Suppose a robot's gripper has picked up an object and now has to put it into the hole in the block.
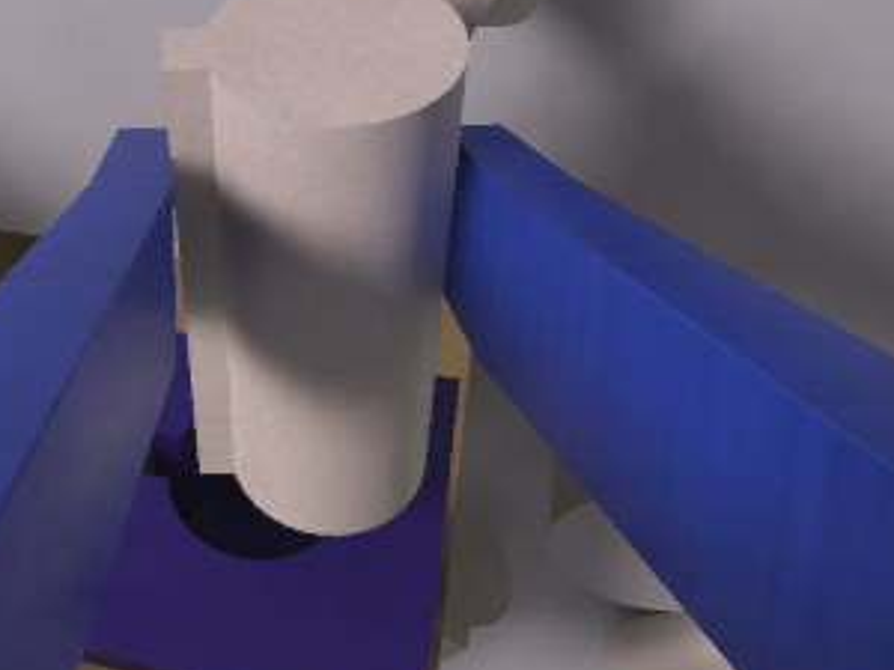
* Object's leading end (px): (327, 446)
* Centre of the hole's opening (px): (258, 474)
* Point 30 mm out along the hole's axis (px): (252, 327)
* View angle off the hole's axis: 33.1 deg
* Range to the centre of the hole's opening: 17.1 cm
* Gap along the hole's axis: 11.4 mm
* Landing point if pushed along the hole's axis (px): (326, 498)
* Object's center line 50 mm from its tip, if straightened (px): (332, 146)

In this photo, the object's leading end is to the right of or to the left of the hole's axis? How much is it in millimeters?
Right, 8.7 mm

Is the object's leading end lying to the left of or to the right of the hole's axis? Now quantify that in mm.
Right, 8.7 mm

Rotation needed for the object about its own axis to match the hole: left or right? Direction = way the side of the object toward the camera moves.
Left

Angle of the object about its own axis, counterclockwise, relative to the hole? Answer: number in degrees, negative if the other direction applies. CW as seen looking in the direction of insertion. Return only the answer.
15.4

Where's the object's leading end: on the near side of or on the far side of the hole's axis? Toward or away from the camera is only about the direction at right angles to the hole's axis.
Near side

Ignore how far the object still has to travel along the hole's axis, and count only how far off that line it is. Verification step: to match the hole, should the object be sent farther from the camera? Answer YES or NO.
YES

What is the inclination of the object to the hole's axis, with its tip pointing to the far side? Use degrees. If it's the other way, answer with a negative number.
0.0
